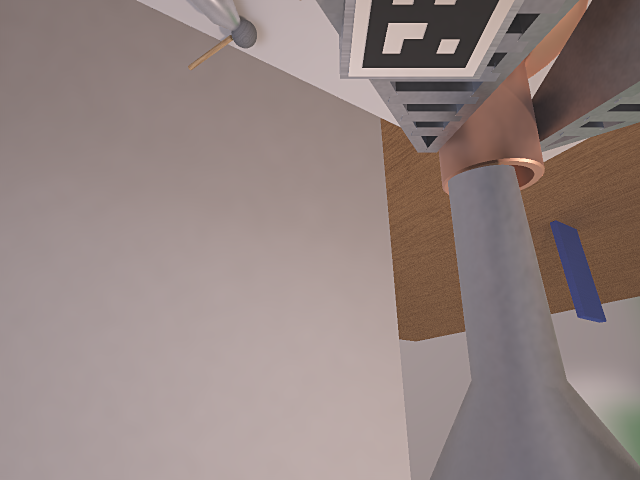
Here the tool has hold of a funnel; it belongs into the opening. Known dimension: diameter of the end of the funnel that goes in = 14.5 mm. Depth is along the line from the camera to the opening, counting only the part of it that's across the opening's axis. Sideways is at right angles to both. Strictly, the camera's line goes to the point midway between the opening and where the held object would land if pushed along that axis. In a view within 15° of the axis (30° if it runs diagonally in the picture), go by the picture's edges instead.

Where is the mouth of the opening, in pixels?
(491, 182)

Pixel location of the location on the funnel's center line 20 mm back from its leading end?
(499, 283)

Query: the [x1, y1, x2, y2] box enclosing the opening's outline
[451, 164, 534, 196]

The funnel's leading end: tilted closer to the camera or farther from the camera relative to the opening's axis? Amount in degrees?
8° closer

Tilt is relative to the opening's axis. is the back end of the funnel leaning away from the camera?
yes

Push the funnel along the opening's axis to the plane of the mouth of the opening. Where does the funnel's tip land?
(478, 164)

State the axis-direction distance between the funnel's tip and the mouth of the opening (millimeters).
2.6

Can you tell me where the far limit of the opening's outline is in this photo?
(492, 195)

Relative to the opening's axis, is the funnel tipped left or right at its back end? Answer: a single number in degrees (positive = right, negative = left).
2

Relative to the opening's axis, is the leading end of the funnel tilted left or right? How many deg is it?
2° left

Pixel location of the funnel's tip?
(480, 176)

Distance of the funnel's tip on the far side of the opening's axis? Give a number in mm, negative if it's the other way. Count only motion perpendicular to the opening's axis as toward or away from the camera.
-10.1

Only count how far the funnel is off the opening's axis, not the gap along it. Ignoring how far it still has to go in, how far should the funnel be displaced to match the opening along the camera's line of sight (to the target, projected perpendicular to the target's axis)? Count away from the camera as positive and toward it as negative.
+10.1 mm

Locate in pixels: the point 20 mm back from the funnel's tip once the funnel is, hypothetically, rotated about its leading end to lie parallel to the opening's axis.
(494, 282)

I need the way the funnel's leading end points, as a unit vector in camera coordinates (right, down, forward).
[-0.10, -0.98, 0.17]

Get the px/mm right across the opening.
5.3

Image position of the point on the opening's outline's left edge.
(451, 189)
